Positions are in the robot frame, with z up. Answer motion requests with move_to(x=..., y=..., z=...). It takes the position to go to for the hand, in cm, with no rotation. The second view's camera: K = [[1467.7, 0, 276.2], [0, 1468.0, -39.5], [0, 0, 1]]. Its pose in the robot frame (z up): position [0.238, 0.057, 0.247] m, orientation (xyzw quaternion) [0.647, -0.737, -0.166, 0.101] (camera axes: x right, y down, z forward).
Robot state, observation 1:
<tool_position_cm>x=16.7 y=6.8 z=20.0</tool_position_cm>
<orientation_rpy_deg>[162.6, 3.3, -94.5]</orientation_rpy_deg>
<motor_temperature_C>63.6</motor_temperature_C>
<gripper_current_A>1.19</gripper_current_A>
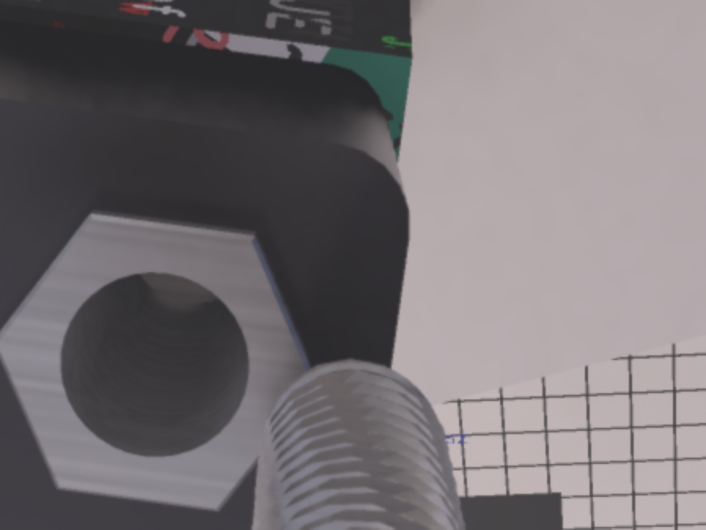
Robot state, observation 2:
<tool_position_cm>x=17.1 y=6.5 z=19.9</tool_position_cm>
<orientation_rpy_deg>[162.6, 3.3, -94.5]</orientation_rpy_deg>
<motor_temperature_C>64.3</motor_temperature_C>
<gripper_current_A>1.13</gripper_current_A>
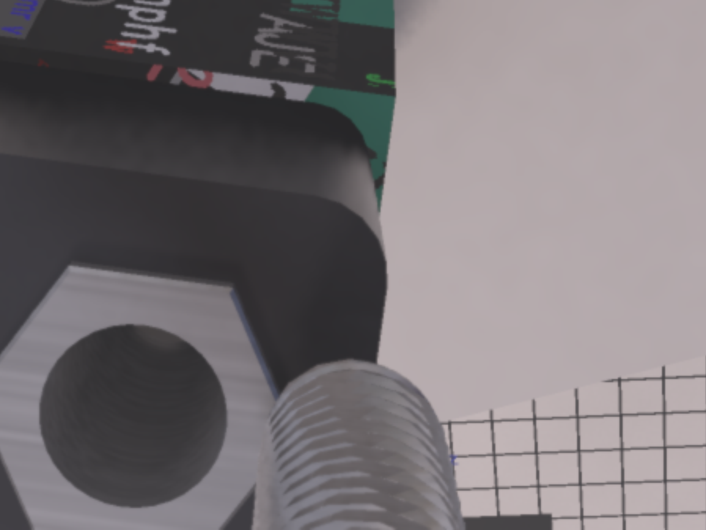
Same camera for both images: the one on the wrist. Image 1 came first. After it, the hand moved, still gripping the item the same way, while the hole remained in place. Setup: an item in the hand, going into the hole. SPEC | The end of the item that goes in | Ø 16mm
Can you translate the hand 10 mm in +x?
move_to(x=18.1, y=6.5, z=19.9)
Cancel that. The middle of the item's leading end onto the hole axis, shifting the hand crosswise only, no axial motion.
move_to(x=17.4, y=8.4, z=19.9)
